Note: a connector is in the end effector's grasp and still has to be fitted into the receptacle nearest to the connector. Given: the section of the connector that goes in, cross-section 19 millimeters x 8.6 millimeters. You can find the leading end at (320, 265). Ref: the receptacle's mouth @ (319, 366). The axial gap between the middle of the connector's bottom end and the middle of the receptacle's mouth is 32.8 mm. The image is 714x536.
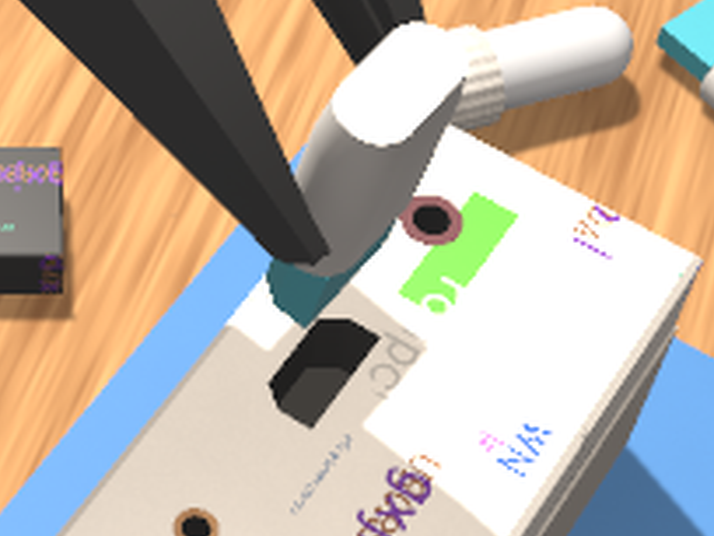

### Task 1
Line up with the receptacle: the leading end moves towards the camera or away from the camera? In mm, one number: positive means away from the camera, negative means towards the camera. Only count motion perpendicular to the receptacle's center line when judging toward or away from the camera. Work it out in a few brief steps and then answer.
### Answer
Leading end at (320, 265), receptacle at (319, 366)
Gap along the axis ≈ 32.8 mm
Pushed straight in, it lands at (292, 398)
Its miss has a component of 36.5 px towards the camera
Scale that way ≈ 5.87 px/mm
Offset = 36.5 / 5.87 = 6.2 mm
So: 6.2

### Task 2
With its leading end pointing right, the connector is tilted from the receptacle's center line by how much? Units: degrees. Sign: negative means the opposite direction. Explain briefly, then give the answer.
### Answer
Leading end at (320, 265)
30 mm back along its center line: (377, 137)
If it were straight, that would be at (351, 121)
The difference has a component of 28.4 px right
At about 8.38 px/mm, that's 28.4 / 8.38 = 3.4 mm
Its tail end leans asin(3.4 / 30) = 7° that way, so its leading end points left
So: -7
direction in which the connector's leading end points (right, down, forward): [-0.11, 0.56, 0.82]
